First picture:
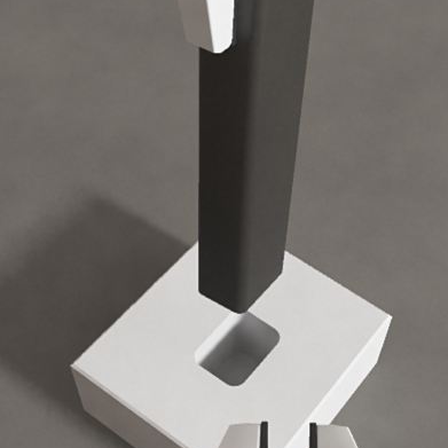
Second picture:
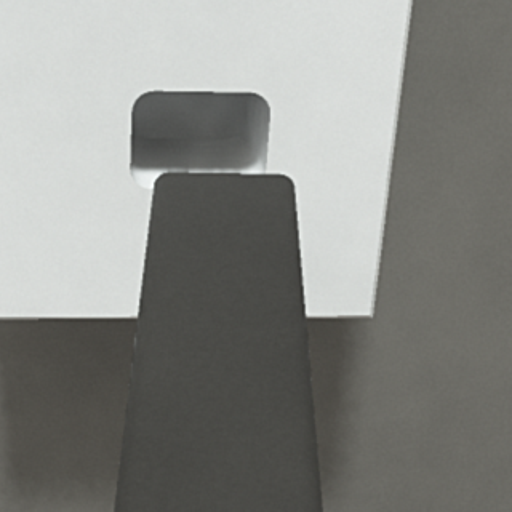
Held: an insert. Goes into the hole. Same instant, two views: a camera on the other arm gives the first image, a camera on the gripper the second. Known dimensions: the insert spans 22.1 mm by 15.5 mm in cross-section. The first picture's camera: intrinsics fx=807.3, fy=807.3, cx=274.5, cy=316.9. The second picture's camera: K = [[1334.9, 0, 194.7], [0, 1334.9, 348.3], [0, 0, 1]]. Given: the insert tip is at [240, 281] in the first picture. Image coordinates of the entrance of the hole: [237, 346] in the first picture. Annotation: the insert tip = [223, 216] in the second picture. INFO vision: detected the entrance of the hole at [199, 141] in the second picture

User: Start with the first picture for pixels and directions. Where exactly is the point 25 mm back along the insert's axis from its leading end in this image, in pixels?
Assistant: [245, 213]

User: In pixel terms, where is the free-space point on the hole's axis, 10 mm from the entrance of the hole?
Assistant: [238, 329]

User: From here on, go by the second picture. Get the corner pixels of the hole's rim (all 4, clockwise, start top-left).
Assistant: [132, 90], [272, 92], [264, 189], [129, 188]

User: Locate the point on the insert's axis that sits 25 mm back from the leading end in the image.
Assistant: [222, 294]

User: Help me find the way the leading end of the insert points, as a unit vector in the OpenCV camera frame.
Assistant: [0.03, -0.53, 0.85]

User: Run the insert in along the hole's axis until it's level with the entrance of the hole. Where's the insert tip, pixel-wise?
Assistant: [199, 140]

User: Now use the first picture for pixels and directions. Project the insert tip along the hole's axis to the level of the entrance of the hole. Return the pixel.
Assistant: [238, 346]

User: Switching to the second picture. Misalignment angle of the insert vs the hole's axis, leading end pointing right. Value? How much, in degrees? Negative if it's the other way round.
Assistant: +8

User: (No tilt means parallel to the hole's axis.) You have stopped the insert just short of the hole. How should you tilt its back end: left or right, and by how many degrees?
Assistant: Right, 8°

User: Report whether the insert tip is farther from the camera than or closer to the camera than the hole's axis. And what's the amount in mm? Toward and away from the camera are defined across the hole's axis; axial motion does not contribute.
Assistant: 0.1 mm closer

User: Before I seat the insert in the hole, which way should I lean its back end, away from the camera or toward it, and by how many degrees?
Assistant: Toward the camera, by 2 degrees.

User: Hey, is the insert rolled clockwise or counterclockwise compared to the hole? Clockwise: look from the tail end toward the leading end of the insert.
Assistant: counterclockwise
